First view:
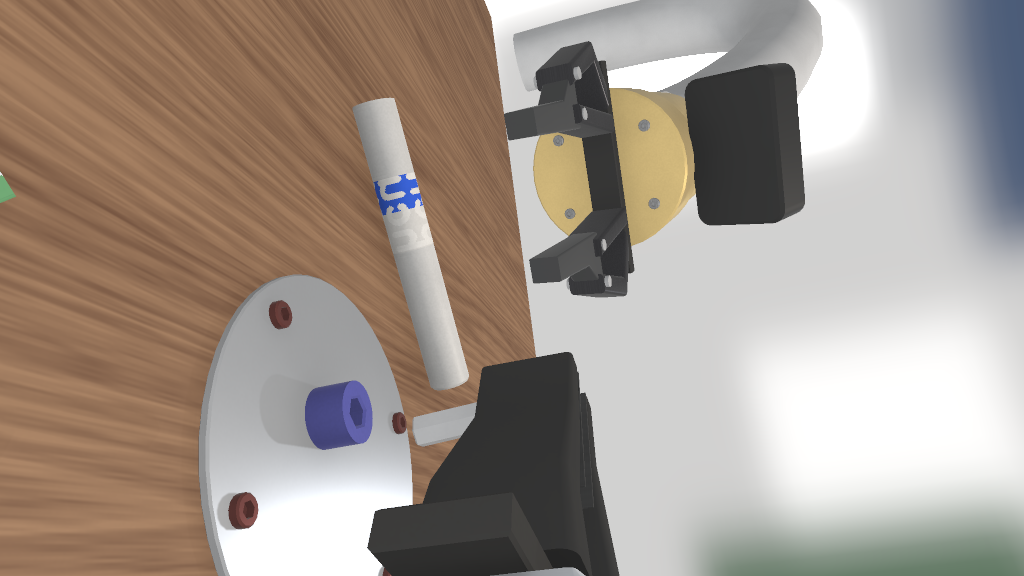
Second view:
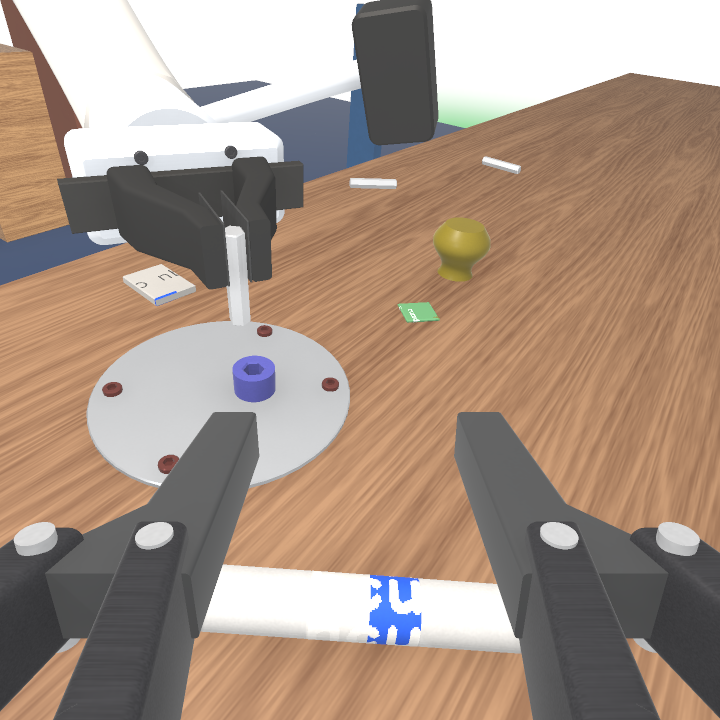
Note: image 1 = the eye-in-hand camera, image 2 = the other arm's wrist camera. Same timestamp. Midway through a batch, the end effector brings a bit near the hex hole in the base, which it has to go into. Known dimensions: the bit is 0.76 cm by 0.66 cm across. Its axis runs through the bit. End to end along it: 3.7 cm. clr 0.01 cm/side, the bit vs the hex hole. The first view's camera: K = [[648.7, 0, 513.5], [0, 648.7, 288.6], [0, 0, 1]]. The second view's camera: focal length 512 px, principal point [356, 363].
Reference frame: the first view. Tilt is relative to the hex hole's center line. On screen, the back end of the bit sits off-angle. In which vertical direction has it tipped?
Up

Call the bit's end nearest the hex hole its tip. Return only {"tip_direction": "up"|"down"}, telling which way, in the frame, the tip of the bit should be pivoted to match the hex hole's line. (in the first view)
{"tip_direction": "up"}

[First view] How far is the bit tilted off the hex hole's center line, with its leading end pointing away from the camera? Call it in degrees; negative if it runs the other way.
-5

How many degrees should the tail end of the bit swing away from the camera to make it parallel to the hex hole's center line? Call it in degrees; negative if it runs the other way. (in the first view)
-5

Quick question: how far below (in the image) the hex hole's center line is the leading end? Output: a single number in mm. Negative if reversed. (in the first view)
+7.4

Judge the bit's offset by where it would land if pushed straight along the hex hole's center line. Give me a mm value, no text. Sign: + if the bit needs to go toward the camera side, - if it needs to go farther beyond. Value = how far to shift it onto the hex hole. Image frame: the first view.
-4.4

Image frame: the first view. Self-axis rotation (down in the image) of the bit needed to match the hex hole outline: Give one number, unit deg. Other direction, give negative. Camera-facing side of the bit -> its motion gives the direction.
+14
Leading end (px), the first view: [416, 432]
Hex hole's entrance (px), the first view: [358, 411]
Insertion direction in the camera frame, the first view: [-0.96, 0.21, 0.20]
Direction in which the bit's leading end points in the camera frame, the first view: [-0.96, 0.25, 0.10]
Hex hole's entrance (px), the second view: [253, 368]
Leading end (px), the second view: [240, 320]
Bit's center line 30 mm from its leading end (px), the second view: [234, 248]
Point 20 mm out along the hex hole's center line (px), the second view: [251, 323]
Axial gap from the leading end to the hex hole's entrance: 16.3 mm
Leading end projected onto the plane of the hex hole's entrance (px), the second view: [243, 356]
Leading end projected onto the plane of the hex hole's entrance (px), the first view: [353, 443]

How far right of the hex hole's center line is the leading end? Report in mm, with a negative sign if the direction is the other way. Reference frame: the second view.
-3.7

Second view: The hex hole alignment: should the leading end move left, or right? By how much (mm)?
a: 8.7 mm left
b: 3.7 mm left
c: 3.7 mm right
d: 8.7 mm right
c
